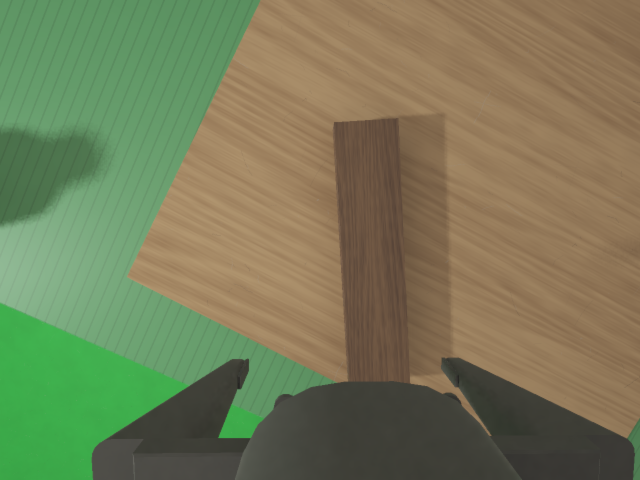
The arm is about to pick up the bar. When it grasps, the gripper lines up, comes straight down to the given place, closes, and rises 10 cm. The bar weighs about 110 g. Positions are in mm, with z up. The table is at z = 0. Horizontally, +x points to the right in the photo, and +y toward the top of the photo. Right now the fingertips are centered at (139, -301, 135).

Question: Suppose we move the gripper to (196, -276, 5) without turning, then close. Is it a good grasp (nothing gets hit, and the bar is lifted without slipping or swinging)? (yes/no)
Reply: no

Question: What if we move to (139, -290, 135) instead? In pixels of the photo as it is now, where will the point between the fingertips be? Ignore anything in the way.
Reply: (345, 336)

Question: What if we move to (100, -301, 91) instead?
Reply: (262, 326)

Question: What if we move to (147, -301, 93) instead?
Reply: (356, 328)

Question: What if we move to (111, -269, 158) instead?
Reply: (265, 295)

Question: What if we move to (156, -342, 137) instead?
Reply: (390, 467)

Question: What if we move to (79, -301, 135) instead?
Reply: (189, 364)

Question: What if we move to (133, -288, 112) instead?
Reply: (328, 313)

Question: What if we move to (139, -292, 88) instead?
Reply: (338, 308)
